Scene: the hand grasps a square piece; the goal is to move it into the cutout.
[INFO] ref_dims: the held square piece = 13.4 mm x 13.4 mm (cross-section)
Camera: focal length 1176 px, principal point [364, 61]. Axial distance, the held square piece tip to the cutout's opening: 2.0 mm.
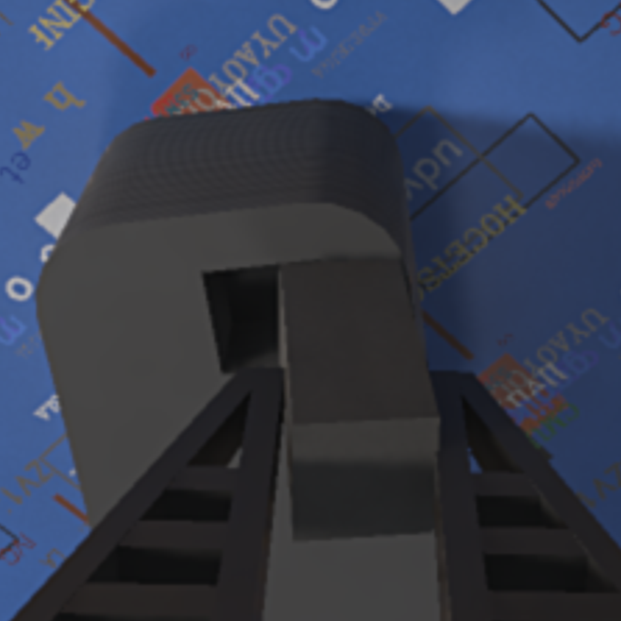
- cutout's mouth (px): [270, 318]
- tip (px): [338, 312]
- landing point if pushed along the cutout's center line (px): [339, 303]
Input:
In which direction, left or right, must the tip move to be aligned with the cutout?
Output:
left
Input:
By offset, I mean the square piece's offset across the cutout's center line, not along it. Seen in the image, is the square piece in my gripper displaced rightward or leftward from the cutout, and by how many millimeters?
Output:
Rightward, 7.7 mm
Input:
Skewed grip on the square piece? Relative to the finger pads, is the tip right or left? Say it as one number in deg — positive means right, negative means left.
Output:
-6.5
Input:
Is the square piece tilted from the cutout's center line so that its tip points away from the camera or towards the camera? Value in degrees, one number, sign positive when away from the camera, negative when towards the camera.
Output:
-1.0
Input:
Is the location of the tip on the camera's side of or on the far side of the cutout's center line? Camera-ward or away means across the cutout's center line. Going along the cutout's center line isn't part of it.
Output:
camera's side
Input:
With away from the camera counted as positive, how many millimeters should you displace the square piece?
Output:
2.8 mm
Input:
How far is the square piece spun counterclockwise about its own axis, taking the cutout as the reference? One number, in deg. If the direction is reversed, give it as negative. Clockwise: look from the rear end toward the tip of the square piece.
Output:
-8.5
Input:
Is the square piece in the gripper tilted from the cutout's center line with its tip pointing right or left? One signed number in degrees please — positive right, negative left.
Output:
-6.6
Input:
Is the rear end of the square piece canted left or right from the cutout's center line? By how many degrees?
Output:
right, 6.6°
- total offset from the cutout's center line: 8.2 mm
